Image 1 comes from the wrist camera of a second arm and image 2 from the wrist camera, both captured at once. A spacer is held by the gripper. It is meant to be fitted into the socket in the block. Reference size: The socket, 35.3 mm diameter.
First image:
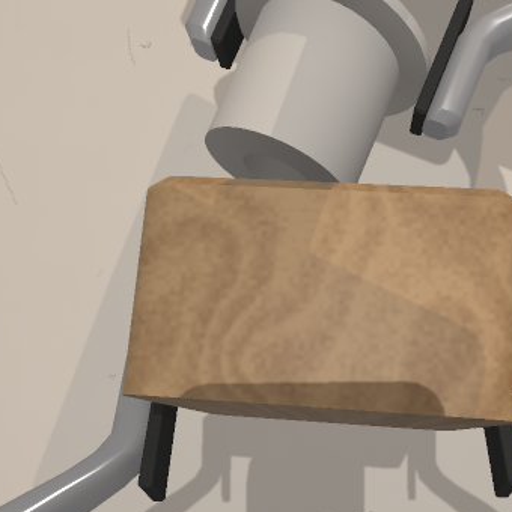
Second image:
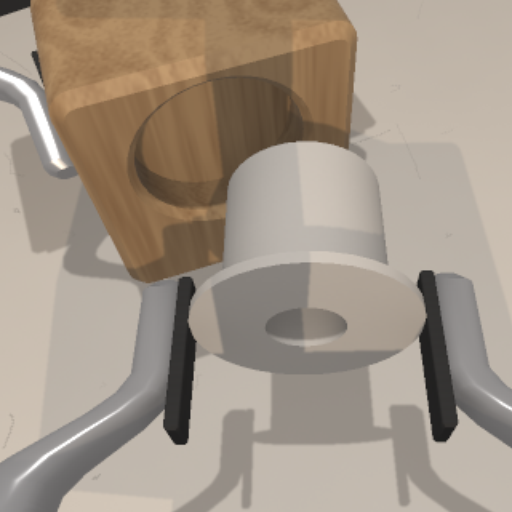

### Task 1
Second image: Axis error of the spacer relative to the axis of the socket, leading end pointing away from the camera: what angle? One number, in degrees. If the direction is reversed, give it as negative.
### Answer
+5

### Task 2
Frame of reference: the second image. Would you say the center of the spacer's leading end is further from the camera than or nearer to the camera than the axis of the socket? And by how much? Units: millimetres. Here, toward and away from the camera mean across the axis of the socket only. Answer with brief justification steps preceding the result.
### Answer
The second image: leading end at (302,196), socket at (223,157)
The first image: leading end at (277,175), socket at (336,234)
Let g be the gap along the axis, d the offset away from the second image's camera, and s the offset to the right in the second image
s ≈ 11.5 mm
In the second image it looks 12.5 mm out along the axis: 0.73 g + 0.68 d - 0.04 s = 12.5
In the first image it looks 10.5 mm out along the axis: 0.93 g - 0.35 d + 0.05 s = 10.5
Solving: g = 12.7 mm, d = 5.4 mm
=> 5.4 mm further

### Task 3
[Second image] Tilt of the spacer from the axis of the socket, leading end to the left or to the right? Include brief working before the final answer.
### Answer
Leading end at (302,196)
20 mm back along its center line: (305,282)
If it were straight, that would be at (339,278)
The difference has a component of 33.6 px to the left
At about 5.55 px/mm, that's 33.6 / 5.55 = 6.1 mm
Its rear end leans asin(6.1 / 20) = 18° that way, so its leading end points to the right
=> Right
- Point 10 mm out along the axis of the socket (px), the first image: (339,183)
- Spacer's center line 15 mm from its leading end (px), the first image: (306,106)
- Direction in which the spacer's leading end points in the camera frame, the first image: [-0.38, 0.92, -0.09]
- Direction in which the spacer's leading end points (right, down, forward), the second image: [0.01, -0.85, 0.52]
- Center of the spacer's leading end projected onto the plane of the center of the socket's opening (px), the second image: (282,151)
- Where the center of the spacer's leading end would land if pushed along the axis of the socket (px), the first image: (271,237)

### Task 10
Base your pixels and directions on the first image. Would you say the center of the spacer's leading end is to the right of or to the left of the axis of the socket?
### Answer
Left
